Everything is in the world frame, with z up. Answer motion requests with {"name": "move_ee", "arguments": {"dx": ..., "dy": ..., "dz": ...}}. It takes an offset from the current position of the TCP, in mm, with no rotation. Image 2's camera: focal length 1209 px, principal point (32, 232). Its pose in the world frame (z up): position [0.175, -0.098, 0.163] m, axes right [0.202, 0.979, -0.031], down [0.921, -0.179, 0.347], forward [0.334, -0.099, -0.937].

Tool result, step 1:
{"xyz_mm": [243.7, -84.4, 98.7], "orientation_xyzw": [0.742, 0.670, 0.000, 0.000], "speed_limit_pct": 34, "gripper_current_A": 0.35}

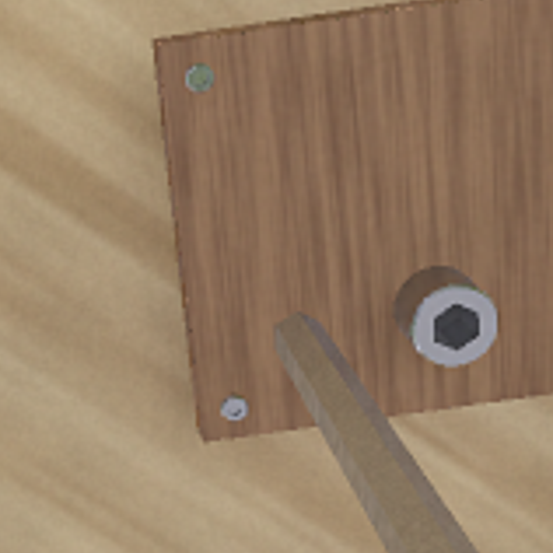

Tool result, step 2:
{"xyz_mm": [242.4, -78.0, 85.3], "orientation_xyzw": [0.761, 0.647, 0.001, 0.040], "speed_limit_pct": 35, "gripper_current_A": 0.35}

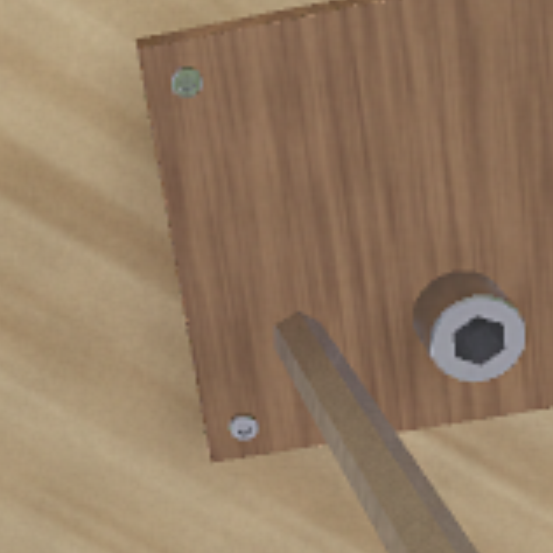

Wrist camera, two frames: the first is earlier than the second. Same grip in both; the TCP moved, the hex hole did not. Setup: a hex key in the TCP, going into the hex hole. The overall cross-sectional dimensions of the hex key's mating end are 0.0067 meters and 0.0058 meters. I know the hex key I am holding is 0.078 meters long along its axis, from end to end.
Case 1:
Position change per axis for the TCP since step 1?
[-1.3, 6.4, -13.4]
